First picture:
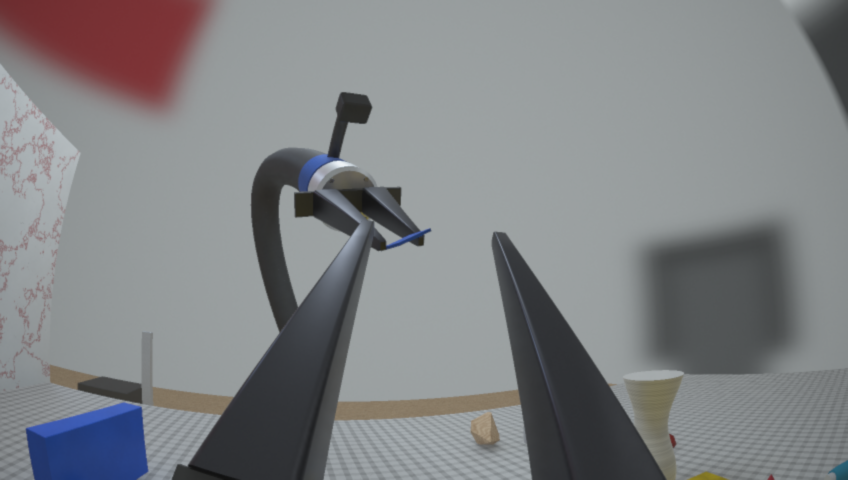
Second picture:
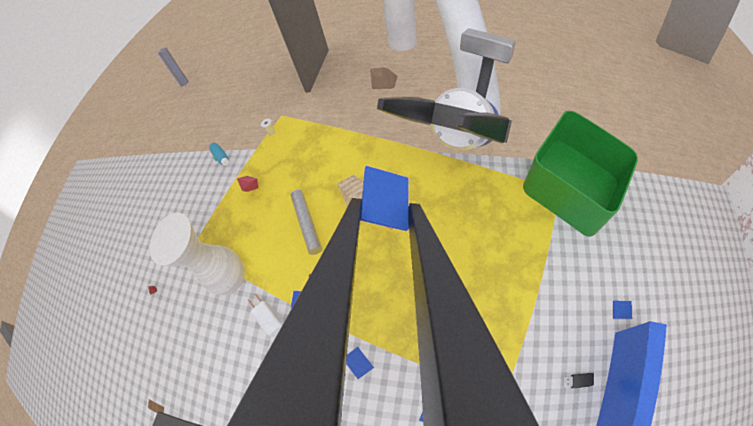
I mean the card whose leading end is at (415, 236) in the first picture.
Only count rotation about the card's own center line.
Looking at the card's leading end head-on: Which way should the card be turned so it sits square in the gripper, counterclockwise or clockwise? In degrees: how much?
clockwise, 17°
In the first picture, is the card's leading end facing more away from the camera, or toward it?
toward
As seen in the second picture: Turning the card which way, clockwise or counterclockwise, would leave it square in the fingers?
counterclockwise
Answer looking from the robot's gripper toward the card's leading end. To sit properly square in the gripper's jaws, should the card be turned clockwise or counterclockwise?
counterclockwise
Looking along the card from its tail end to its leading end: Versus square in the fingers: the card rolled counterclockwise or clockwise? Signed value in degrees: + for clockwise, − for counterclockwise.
17
